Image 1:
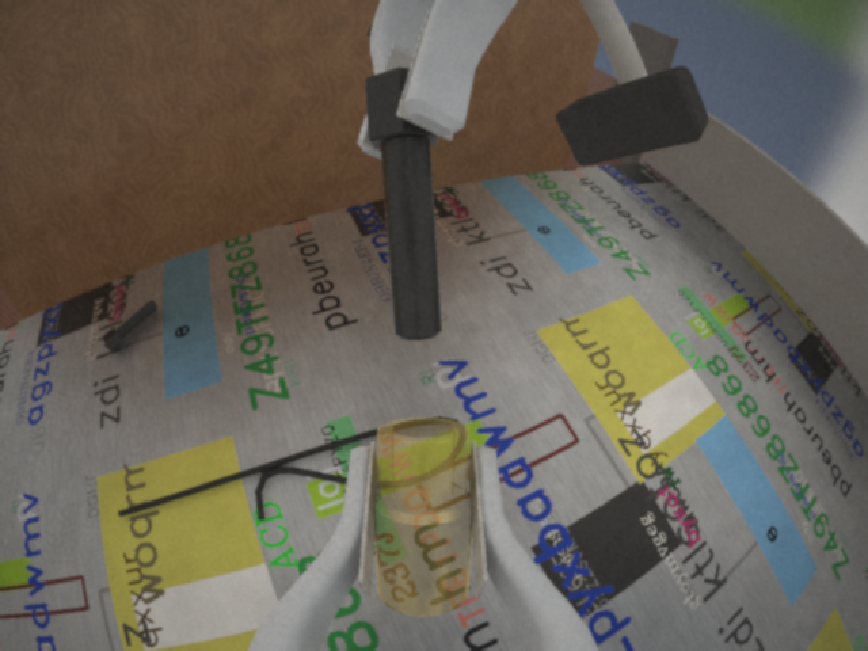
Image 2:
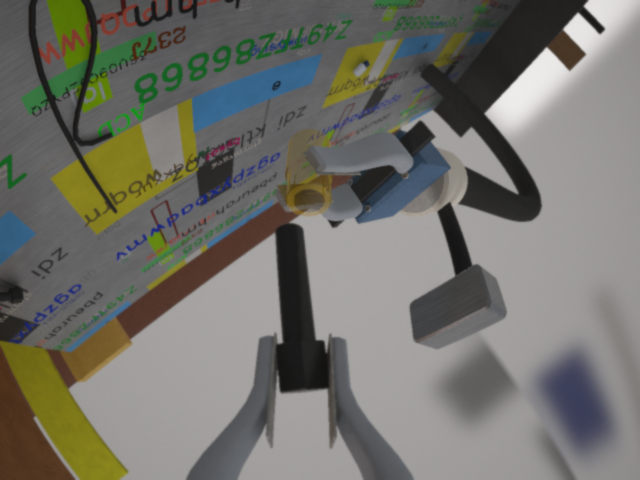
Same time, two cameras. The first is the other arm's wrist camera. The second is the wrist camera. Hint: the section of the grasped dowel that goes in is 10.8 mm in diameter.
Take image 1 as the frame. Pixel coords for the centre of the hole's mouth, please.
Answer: (423, 428)
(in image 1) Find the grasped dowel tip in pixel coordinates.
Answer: (418, 335)
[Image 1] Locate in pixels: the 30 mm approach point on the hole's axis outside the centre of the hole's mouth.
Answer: (423, 287)
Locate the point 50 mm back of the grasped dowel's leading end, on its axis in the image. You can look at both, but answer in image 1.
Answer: (403, 115)
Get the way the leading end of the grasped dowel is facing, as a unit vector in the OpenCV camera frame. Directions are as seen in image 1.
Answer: [0.07, 0.97, 0.24]
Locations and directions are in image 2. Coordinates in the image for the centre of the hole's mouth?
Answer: (308, 201)
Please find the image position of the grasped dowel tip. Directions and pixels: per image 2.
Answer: (289, 229)
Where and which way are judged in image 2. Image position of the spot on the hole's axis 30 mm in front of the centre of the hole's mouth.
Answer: (307, 257)
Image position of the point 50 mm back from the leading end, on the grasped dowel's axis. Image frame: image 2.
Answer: (301, 364)
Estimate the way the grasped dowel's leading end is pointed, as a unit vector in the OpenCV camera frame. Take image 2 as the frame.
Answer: [-0.11, -0.87, 0.49]
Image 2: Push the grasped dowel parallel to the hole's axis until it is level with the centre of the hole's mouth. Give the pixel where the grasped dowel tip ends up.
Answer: (291, 195)
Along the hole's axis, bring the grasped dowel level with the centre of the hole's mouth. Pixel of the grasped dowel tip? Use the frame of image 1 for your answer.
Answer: (418, 418)
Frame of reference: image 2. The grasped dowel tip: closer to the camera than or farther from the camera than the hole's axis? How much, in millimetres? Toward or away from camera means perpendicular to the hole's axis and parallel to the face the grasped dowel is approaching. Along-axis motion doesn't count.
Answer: closer, 3.1 mm
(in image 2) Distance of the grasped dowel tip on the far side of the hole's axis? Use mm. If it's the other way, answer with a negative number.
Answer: -3.1
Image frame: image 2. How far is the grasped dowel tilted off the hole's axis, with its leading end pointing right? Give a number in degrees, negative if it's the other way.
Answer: -7
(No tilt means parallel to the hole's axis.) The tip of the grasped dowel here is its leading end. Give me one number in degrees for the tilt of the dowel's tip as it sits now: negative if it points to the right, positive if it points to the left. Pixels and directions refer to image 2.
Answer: +7°
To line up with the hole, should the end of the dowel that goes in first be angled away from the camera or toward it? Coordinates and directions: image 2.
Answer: away
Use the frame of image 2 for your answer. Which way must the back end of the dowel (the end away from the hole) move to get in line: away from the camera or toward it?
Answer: Toward it
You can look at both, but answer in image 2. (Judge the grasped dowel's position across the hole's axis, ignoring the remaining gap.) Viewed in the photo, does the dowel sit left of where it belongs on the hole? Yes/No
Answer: Yes
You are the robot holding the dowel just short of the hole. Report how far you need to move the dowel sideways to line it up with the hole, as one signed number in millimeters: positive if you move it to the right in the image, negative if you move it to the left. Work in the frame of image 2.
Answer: +7.4 mm
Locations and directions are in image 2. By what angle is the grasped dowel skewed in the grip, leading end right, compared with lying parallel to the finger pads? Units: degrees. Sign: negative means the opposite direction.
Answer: -7
